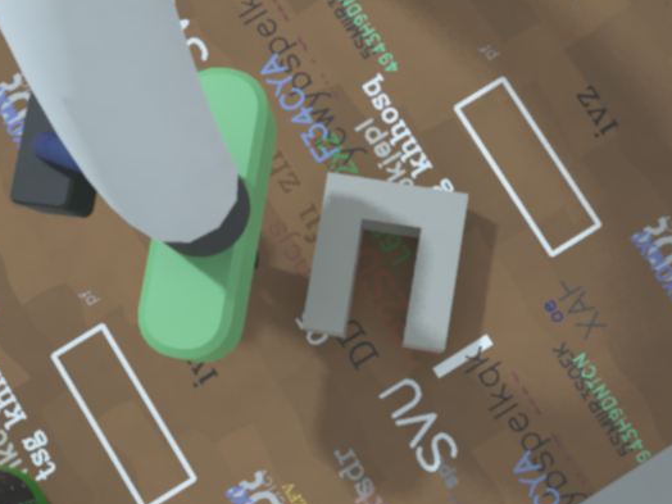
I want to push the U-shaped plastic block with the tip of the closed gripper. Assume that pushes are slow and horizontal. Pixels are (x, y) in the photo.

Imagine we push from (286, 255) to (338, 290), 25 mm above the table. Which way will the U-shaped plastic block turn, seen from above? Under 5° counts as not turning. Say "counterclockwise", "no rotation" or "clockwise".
counterclockwise
